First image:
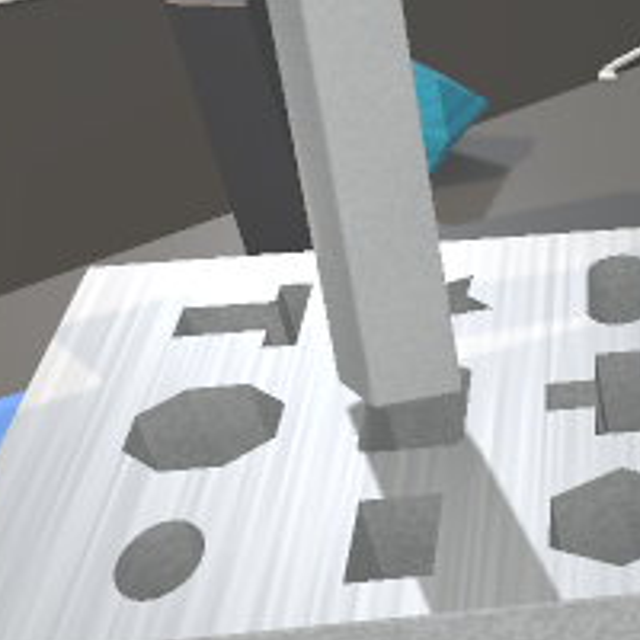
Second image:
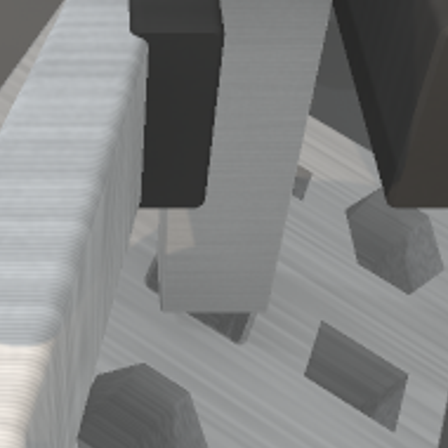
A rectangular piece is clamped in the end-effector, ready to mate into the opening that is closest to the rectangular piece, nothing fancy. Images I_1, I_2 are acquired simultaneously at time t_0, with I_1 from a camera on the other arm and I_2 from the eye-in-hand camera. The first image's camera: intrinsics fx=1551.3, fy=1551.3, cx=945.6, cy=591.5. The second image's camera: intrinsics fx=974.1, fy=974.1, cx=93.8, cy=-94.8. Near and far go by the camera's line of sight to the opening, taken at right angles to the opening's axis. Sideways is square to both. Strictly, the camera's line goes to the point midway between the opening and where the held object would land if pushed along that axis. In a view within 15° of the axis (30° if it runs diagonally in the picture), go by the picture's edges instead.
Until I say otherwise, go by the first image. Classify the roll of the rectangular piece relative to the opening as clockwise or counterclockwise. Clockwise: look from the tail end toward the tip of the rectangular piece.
counterclockwise

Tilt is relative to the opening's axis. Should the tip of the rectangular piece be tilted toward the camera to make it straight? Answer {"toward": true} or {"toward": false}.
{"toward": false}

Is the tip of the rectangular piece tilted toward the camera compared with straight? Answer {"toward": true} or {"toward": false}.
{"toward": true}

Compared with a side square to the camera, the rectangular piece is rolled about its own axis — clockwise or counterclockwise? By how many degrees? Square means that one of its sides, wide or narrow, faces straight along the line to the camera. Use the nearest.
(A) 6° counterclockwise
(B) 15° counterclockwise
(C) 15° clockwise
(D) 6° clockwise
B

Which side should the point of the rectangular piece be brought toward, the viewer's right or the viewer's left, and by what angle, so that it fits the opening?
The viewer's right, 5°

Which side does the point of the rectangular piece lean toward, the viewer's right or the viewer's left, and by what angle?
The viewer's left, 5°
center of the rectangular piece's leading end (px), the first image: [400, 390]
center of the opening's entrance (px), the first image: [415, 408]
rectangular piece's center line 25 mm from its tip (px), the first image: [369, 214]
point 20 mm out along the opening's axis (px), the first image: [383, 287]
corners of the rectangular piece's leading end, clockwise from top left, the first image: [345, 385], [420, 372], [457, 395], [378, 410]
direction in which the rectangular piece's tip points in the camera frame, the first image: [0.03, 0.92, 0.39]
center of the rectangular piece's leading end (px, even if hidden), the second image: [210, 280]
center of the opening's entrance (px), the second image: [207, 281]
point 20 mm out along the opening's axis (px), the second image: [250, 234]
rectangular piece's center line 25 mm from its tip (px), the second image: [221, 195]
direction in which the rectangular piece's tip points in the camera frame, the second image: [0.00, 0.78, 0.62]
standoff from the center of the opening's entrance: 3 mm
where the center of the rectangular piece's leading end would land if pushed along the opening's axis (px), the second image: [203, 287]
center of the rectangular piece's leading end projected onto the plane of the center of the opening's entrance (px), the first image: [405, 409]
